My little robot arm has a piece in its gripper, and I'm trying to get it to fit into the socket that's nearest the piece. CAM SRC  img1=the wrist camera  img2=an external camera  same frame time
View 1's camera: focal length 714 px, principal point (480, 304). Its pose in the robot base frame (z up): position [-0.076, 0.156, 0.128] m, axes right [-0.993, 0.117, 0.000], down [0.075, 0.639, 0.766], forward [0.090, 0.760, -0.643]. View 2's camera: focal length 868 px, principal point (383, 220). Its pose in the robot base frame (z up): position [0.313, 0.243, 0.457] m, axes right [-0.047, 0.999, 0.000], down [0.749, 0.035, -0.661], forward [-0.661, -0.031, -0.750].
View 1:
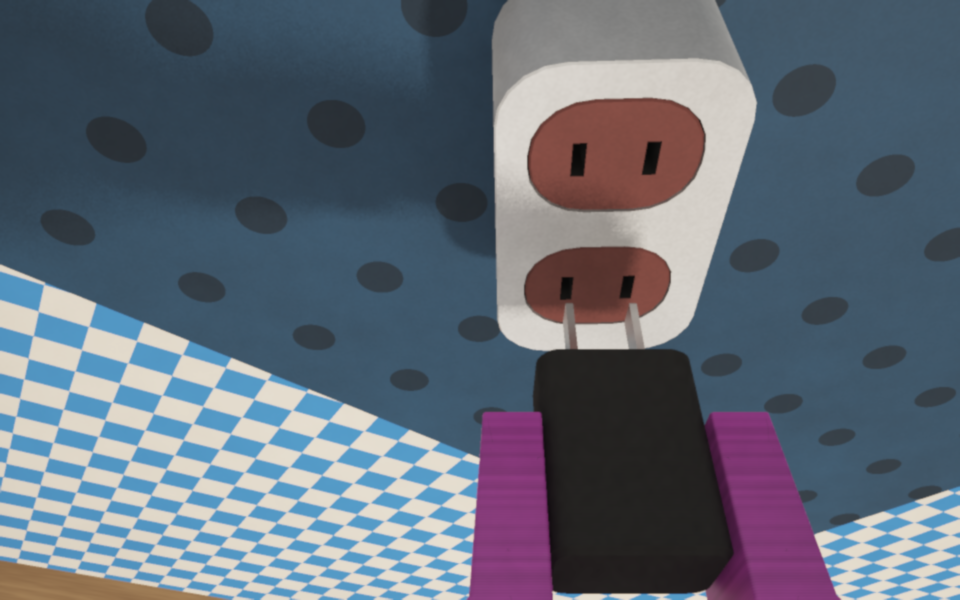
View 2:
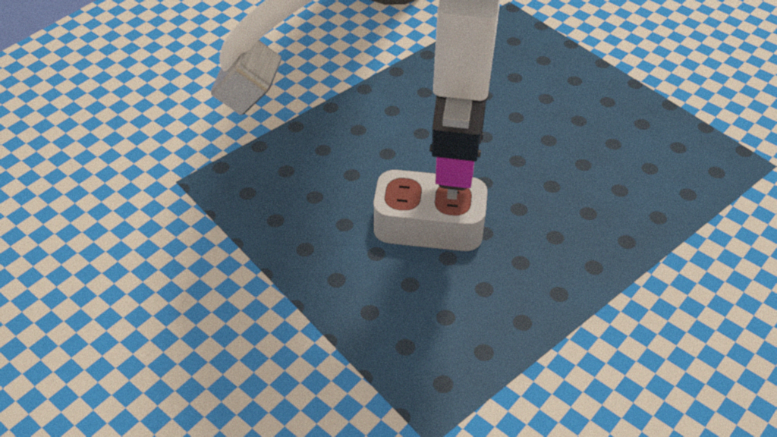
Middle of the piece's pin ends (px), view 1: (598, 311)
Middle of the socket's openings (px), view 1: (596, 287)
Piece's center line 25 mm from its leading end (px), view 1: (613, 418)
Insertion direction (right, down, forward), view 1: [0.00, -0.77, 0.64]
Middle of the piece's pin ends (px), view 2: (452, 191)
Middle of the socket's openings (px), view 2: (453, 198)
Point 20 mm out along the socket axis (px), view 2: (455, 178)
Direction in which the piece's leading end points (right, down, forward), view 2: [0.00, 0.66, 0.75]
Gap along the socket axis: 7.0 mm
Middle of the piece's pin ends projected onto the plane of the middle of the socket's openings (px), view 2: (452, 199)
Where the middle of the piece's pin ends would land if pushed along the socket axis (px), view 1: (595, 286)
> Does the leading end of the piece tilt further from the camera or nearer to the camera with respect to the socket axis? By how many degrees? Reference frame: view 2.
0.0 degrees
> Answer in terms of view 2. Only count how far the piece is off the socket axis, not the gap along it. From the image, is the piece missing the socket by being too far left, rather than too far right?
Yes
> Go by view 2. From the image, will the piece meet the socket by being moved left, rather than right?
No
